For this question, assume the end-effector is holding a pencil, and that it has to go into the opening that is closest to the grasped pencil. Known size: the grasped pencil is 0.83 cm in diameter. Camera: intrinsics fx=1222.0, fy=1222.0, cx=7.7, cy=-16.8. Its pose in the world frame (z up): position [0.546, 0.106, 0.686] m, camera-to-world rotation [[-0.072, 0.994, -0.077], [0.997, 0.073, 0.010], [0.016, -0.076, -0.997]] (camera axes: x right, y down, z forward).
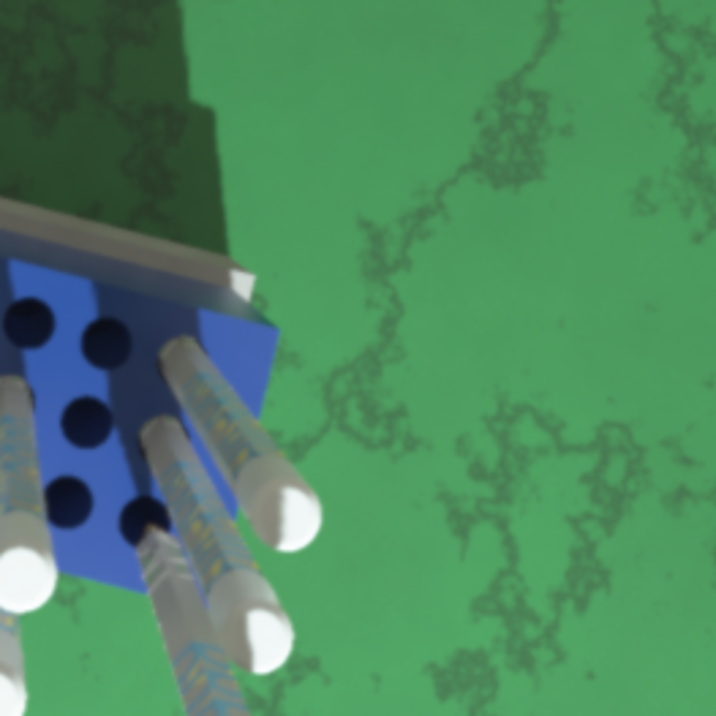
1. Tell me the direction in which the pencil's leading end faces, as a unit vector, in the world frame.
[0.00, 0.00, -1.00]
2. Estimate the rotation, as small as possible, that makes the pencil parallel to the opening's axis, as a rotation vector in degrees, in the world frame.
[0, 0, 0]
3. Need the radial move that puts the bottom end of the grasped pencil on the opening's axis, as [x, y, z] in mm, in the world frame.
[-0.3, -0.8, 0.0]
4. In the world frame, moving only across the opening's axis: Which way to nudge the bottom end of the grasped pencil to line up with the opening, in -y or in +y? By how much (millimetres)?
-y, 0.8 mm
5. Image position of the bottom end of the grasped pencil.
[149, 525]
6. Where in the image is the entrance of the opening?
[144, 522]
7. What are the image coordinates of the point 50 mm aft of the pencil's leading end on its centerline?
[197, 660]
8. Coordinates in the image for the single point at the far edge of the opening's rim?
[154, 548]
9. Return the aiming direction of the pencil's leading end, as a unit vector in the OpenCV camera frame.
[-0.02, 0.08, 1.00]
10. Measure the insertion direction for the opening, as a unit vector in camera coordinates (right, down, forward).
[-0.02, 0.08, 1.00]
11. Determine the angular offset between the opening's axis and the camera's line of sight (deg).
21°
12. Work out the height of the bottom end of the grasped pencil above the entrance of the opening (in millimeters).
0.2 mm
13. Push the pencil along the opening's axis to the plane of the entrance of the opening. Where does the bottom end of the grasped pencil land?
[149, 525]
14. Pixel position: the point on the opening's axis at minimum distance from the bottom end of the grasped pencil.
[144, 523]
